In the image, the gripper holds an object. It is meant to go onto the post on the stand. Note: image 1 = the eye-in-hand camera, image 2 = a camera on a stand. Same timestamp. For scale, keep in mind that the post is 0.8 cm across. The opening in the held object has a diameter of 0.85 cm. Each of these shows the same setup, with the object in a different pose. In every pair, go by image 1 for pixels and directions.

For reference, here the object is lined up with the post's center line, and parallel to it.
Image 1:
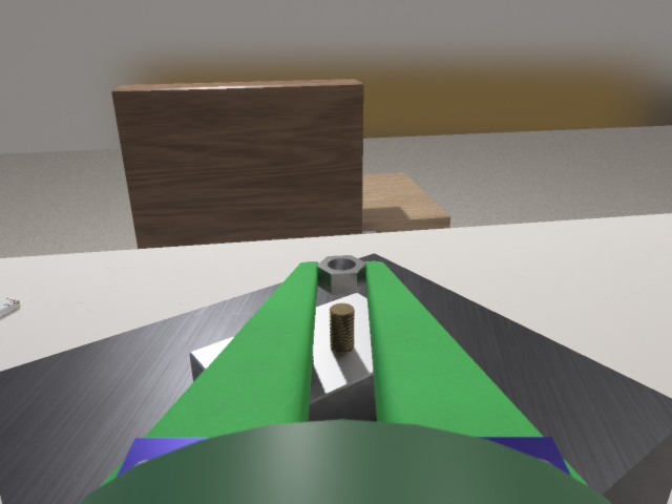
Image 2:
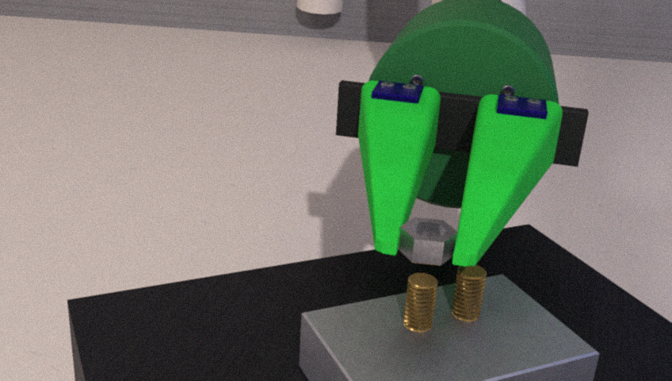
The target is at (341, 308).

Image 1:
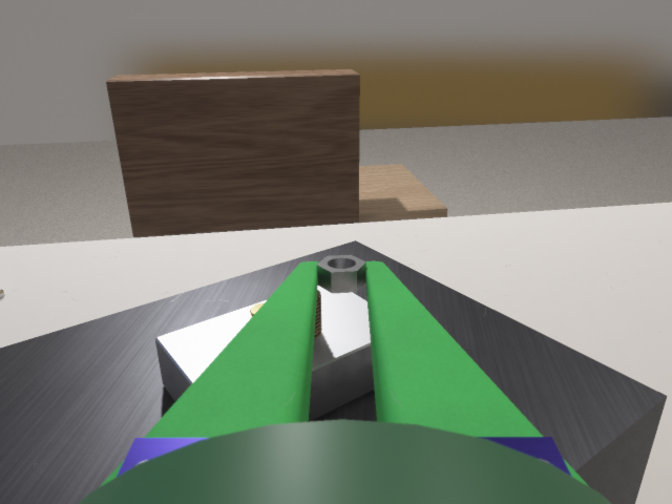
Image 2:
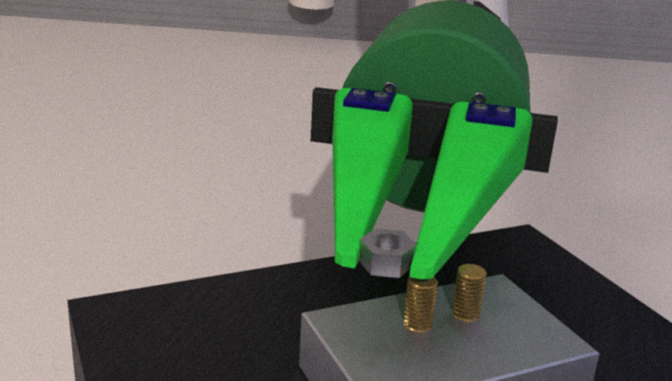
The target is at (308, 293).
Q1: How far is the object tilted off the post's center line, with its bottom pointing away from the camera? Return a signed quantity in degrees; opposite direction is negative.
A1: -3
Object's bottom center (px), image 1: (341, 284)
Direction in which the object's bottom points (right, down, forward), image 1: [0.01, 0.93, 0.36]
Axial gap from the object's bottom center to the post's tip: 3.0 mm

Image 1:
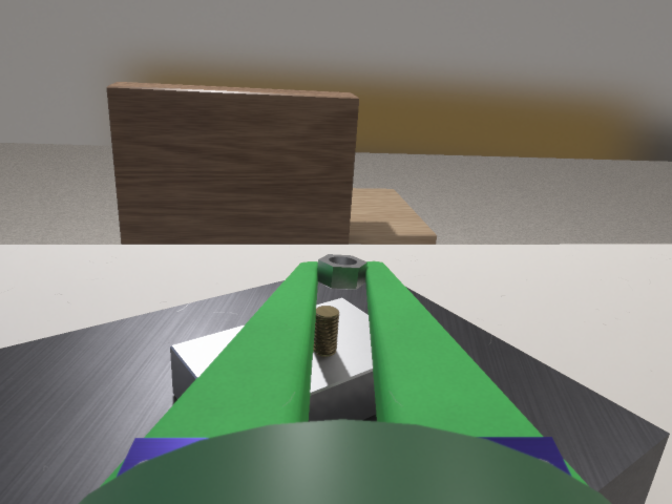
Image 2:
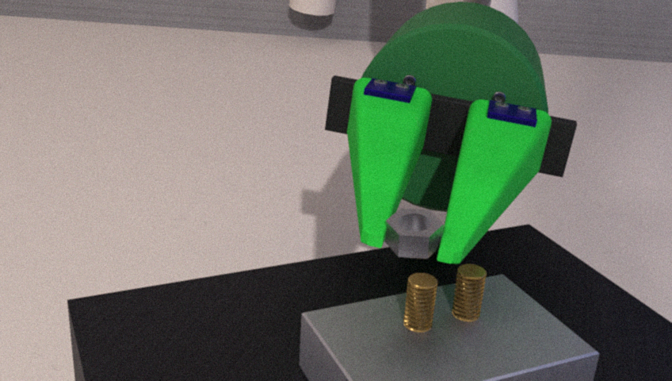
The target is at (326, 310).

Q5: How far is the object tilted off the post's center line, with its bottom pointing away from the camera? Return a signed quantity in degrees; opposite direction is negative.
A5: -7
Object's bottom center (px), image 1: (340, 282)
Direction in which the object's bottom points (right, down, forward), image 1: [-0.09, 0.96, 0.26]
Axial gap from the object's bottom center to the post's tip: 9.8 mm
